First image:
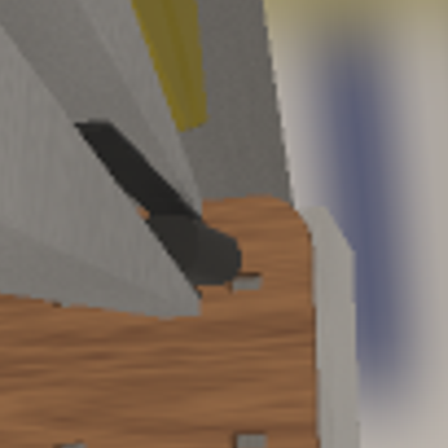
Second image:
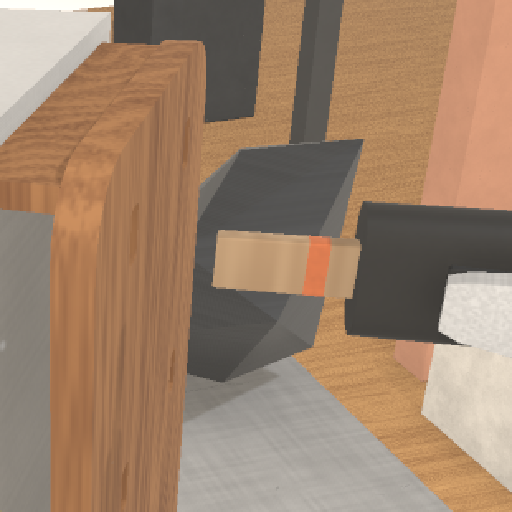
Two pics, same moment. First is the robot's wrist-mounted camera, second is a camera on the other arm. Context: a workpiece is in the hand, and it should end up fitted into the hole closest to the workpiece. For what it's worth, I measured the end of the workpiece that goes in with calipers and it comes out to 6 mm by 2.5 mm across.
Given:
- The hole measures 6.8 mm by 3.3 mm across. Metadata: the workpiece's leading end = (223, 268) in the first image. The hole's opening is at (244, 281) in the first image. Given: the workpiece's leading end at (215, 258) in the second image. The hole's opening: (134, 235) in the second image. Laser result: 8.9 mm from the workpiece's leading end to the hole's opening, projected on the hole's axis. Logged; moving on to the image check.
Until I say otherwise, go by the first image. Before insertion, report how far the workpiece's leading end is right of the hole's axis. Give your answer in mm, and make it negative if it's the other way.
-1.5

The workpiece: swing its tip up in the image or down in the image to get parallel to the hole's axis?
down
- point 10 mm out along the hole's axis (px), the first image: (230, 269)
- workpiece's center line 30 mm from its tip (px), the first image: (169, 250)
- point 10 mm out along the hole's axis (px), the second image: (227, 245)
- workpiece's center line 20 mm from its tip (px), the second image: (417, 274)
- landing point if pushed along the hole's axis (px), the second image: (132, 249)
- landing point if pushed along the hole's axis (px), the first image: (236, 279)

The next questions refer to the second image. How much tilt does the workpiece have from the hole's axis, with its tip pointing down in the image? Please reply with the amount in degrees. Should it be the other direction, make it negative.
2

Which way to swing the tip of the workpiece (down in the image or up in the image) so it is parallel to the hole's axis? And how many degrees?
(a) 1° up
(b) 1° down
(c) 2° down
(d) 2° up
d
